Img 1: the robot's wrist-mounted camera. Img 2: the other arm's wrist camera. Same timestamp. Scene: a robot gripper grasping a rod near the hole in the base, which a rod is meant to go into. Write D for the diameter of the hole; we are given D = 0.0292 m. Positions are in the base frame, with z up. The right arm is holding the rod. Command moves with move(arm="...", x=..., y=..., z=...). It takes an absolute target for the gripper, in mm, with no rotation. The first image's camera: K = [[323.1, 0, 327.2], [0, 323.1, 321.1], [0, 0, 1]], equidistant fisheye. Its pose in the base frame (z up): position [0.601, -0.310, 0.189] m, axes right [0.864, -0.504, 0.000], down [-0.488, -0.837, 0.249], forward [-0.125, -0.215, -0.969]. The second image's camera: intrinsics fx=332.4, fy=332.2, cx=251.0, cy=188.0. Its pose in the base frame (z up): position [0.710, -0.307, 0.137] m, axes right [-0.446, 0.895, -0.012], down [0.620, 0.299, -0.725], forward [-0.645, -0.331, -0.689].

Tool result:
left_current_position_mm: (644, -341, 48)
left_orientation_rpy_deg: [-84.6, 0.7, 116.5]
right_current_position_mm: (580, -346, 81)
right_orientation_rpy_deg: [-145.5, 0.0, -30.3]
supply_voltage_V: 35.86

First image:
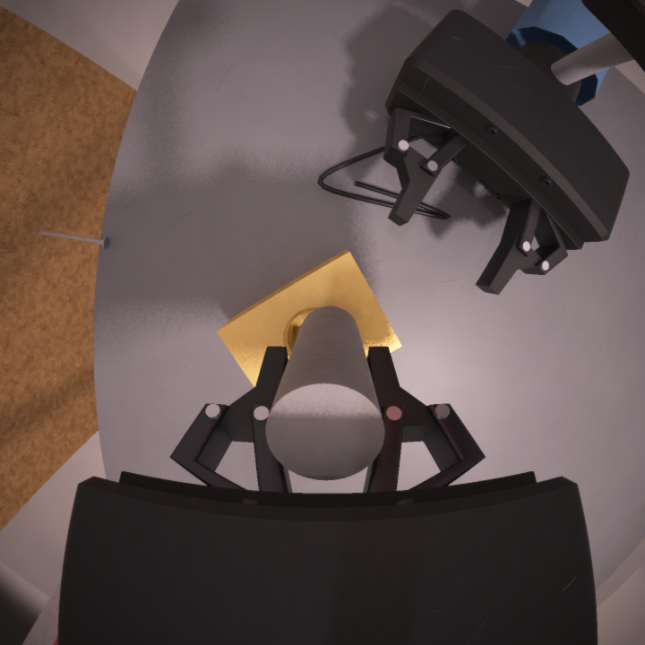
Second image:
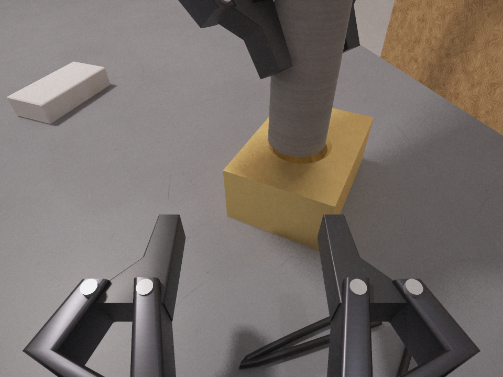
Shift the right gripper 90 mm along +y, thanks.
move(arm="right", x=580, y=-256, z=81)
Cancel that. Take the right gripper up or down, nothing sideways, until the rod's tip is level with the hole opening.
move(arm="right", x=580, y=-346, z=73)
